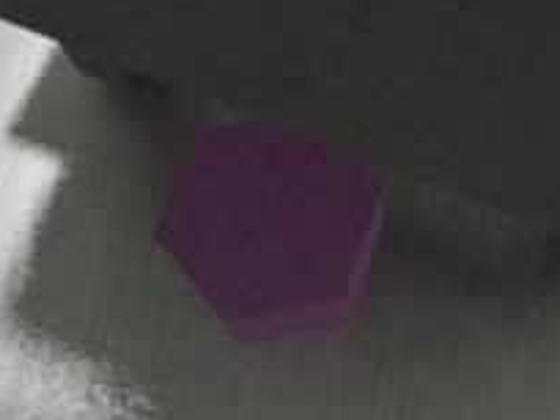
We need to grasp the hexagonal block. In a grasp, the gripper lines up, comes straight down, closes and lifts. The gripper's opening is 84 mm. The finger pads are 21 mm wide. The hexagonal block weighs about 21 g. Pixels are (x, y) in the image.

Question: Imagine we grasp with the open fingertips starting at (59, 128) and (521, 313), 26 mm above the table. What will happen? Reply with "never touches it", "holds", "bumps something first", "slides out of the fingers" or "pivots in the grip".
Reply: never touches it
